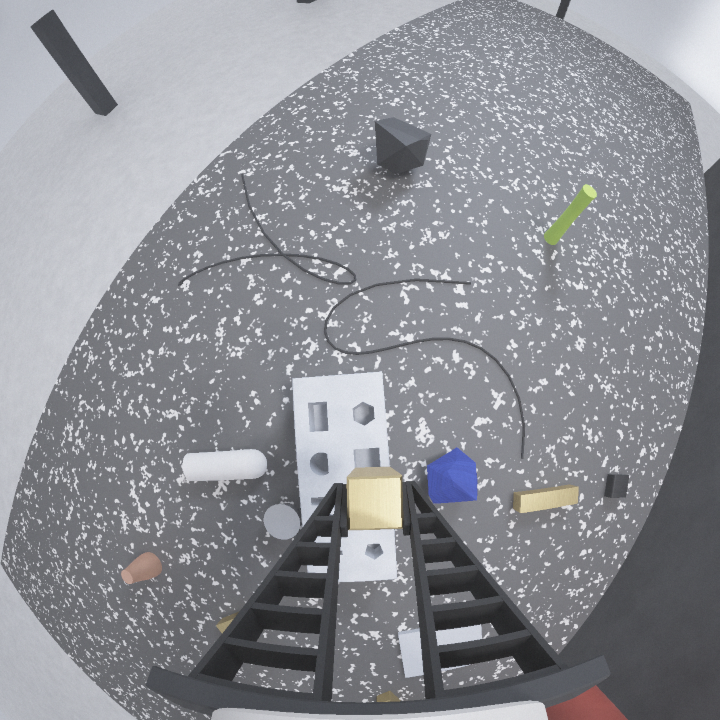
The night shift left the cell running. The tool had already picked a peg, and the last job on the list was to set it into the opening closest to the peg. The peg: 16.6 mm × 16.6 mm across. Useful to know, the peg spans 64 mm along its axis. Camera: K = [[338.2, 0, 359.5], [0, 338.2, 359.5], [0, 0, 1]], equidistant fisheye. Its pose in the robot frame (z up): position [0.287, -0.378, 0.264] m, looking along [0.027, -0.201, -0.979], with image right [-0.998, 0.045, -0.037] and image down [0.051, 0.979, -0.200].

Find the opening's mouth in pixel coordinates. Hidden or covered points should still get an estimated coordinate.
(367, 461)
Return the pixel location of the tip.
(372, 483)
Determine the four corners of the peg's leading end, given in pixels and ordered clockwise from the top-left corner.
(356, 468), (388, 467), (389, 498), (357, 499)
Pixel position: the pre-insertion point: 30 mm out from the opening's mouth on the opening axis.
(366, 465)
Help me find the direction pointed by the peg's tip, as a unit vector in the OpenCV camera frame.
[0.03, 0.27, 0.96]
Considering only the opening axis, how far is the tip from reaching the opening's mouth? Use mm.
Can't tell exactly from nearly end-on: probably 74 to 100 mm. A look from the side would settle it.
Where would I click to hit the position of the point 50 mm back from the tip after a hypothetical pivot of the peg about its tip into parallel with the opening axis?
(372, 507)
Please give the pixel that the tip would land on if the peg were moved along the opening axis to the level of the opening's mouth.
(372, 465)
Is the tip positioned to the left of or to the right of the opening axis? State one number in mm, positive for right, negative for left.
4.0
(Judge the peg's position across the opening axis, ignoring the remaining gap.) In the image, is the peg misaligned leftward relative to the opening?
No
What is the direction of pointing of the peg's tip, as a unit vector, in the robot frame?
[0.01, 0.07, -1.00]
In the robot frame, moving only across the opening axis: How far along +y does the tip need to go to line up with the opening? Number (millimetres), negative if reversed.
-3.4
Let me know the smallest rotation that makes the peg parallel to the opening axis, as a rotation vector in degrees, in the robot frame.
[-4, 1, 0]
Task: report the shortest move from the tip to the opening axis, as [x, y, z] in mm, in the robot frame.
[3.8, -3.4, 0.0]
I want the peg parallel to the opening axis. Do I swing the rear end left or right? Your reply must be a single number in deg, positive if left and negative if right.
1
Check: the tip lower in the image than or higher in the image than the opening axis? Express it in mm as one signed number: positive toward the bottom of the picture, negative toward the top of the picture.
3.2
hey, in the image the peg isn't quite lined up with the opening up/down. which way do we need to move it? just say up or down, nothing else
up
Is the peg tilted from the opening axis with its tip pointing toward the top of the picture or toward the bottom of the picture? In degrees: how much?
down, 4 degrees
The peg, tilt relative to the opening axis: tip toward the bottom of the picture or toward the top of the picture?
down
